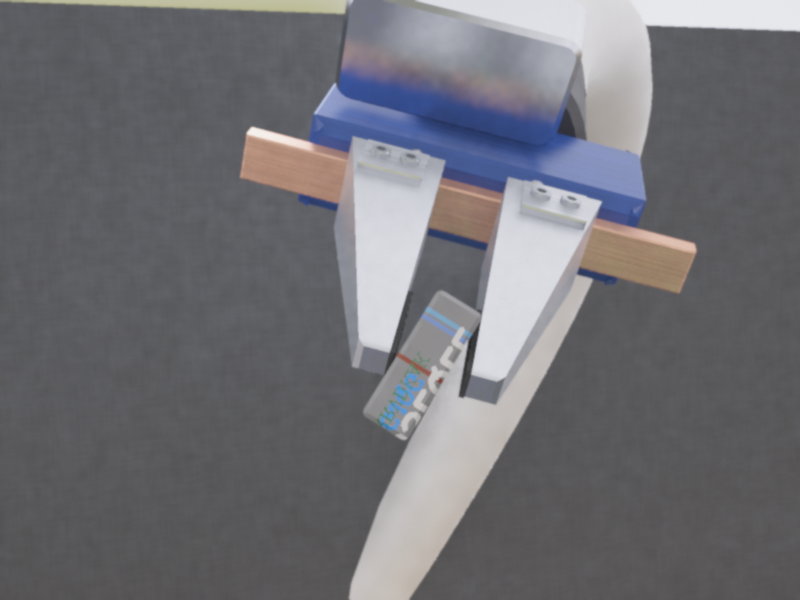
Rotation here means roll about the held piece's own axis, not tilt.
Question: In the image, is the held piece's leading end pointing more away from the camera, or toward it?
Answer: Toward
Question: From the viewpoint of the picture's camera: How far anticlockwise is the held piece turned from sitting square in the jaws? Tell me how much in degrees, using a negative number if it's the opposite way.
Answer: -16.9
